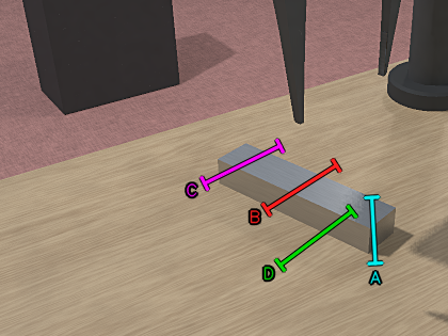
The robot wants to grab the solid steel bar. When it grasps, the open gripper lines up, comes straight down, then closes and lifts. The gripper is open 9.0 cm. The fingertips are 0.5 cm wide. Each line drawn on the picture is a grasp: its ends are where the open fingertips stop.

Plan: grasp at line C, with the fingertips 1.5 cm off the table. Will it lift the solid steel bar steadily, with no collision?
No.
